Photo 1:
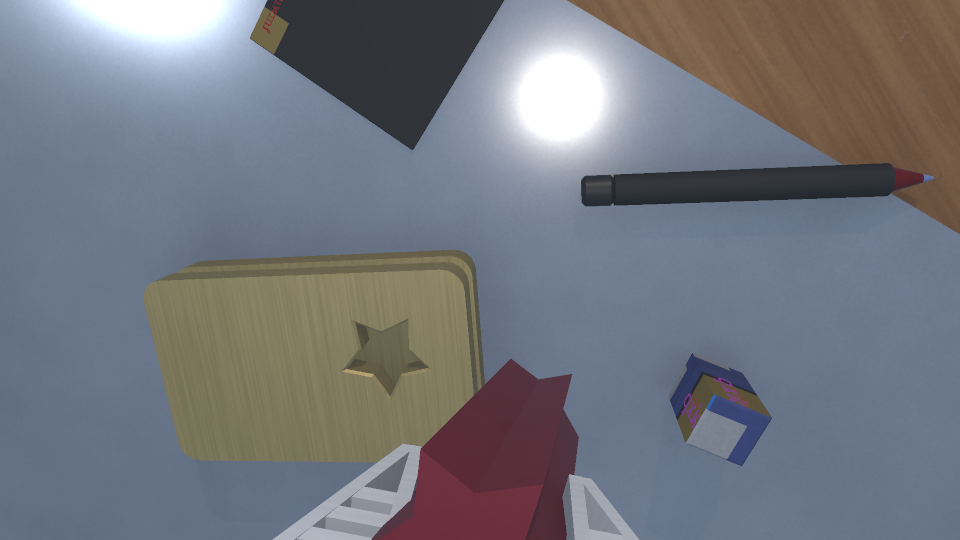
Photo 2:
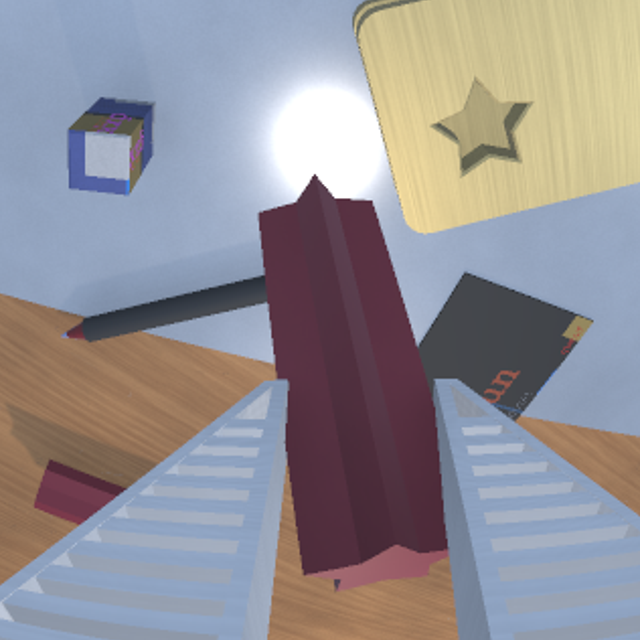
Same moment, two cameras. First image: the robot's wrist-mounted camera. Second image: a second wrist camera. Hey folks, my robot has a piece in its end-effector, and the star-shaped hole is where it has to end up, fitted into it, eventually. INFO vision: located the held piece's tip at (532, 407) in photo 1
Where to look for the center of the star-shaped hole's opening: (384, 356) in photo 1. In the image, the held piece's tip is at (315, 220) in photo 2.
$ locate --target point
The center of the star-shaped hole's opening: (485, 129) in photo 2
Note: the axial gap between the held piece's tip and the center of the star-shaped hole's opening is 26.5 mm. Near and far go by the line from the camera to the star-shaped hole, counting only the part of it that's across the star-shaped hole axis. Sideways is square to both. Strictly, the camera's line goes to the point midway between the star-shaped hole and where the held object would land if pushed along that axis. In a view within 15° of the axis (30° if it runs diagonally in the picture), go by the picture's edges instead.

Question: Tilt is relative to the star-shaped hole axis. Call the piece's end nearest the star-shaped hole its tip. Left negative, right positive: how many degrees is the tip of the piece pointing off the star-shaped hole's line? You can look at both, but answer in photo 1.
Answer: 9°
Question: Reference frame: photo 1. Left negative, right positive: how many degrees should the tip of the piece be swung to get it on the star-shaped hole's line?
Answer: -9°
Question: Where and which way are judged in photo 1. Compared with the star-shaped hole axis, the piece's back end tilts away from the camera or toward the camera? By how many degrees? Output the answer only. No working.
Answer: toward, 13 degrees
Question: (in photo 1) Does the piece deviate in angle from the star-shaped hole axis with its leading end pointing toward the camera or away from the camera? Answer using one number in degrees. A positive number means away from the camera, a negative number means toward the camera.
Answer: 13
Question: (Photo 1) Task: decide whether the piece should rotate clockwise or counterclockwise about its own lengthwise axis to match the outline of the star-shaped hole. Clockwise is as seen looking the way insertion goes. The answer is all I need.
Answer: counterclockwise
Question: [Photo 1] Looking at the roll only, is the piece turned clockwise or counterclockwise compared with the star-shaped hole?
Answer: clockwise
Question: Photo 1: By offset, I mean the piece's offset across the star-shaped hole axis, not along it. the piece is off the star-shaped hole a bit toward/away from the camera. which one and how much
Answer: toward, 16.2 mm
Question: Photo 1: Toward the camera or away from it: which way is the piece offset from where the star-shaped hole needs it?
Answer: Toward
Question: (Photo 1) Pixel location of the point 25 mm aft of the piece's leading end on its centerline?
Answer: (516, 439)
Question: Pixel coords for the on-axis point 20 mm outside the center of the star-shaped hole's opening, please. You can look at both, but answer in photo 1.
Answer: (361, 390)
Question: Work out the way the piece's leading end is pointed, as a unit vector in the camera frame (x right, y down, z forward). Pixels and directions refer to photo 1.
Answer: [0.20, -0.01, 0.98]
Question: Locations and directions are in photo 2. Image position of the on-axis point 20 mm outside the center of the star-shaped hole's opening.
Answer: (509, 161)
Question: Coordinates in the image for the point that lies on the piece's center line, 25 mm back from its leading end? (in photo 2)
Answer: (336, 318)
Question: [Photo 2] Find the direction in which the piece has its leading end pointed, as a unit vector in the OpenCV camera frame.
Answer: [-0.14, -0.74, 0.66]
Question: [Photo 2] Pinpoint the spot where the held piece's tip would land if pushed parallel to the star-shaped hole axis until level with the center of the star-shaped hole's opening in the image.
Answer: (314, 167)
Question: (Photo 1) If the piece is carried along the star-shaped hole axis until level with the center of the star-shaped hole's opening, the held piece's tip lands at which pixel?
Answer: (536, 358)
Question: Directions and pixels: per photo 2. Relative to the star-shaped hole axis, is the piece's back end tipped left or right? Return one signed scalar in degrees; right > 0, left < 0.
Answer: 1
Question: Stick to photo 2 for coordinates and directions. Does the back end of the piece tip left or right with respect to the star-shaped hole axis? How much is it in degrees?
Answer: right, 1 degree
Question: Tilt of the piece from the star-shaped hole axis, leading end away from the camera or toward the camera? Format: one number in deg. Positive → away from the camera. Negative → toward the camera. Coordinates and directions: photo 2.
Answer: -16
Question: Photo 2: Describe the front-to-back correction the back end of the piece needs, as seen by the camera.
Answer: Leaning toward the camera
